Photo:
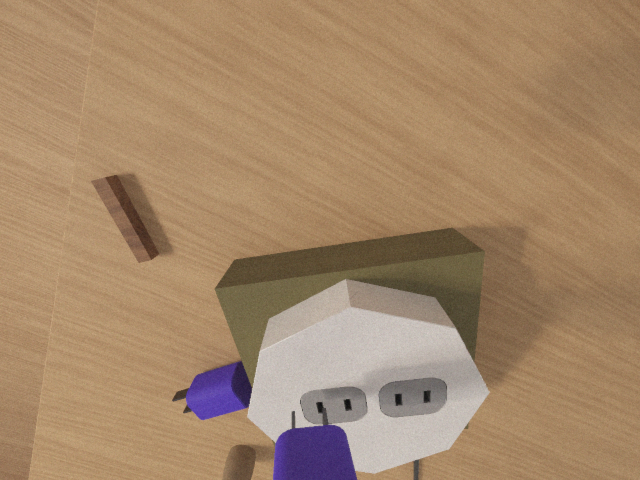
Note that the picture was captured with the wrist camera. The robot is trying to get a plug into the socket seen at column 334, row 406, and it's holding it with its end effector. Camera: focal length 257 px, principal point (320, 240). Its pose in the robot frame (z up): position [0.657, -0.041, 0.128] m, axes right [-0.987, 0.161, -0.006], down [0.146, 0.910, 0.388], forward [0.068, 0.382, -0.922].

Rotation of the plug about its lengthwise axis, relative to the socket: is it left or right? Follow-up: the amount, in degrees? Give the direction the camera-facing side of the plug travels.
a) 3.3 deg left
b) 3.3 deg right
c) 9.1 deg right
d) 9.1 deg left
c
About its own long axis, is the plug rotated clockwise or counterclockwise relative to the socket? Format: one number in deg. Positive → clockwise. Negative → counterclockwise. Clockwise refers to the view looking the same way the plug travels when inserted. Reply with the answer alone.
9.1
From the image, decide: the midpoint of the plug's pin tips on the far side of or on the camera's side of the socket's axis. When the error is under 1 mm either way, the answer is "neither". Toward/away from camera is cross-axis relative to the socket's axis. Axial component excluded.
camera's side
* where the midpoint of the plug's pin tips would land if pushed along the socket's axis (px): (309, 394)
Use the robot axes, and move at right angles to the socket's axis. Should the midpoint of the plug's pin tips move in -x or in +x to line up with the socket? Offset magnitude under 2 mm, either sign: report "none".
-x
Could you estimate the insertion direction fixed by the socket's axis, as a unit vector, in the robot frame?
[0.00, 0.00, -1.00]
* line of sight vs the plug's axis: 41.2 deg
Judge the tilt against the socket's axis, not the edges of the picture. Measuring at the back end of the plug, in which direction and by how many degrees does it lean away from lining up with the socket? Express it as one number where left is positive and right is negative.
-6.6°
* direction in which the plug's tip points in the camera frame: [-0.11, -0.12, 0.99]
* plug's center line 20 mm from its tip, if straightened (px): (306, 475)
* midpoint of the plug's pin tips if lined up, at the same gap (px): (335, 427)
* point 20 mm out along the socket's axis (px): (336, 457)
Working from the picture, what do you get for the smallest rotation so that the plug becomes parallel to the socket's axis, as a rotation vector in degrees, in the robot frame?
[-15, 9, 0]
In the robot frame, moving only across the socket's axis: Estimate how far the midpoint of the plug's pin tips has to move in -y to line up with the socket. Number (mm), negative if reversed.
-9.4
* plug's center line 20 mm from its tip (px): (312, 462)
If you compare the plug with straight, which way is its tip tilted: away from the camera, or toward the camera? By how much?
Away from the camera, 16.1 degrees
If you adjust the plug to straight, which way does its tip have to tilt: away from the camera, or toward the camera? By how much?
Toward the camera, 16.1 degrees
